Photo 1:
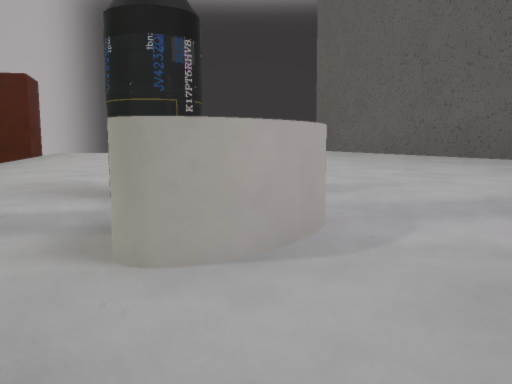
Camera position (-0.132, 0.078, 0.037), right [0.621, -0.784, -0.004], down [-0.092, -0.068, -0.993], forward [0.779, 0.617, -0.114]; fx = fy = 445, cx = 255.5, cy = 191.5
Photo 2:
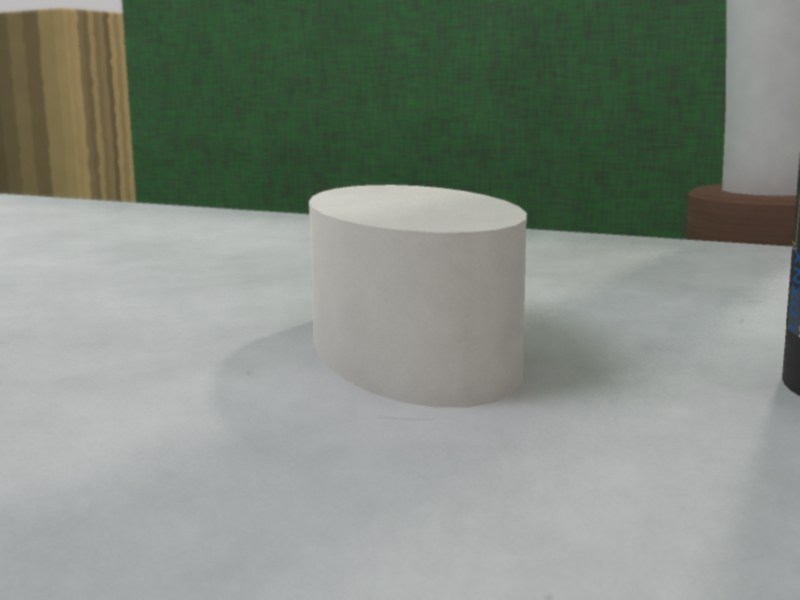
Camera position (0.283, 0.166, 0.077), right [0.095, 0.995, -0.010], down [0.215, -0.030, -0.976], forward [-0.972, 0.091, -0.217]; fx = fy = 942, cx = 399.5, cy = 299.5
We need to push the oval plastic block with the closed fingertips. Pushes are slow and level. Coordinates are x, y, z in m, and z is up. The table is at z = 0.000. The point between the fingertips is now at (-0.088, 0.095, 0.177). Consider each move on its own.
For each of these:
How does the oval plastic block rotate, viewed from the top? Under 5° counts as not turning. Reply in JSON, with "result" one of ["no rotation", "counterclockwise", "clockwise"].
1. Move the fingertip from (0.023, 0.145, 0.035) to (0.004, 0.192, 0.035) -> {"result": "no rotation"}
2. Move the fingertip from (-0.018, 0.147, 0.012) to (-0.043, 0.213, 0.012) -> {"result": "clockwise"}
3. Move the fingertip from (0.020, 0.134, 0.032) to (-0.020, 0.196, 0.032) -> {"result": "clockwise"}
